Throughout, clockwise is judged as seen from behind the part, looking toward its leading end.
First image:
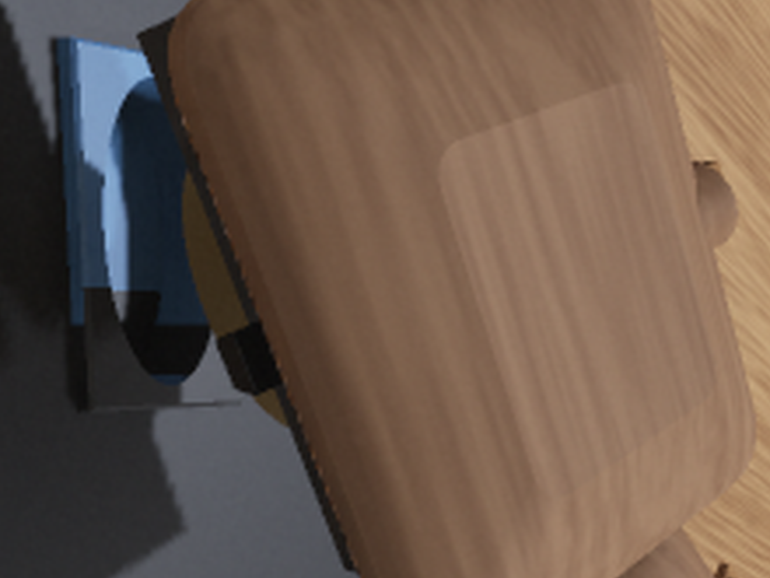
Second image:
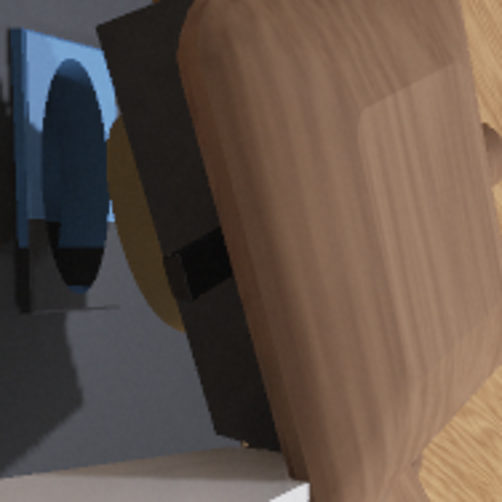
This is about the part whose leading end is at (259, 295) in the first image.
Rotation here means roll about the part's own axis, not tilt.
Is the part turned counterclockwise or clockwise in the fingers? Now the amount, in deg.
26.0° counterclockwise
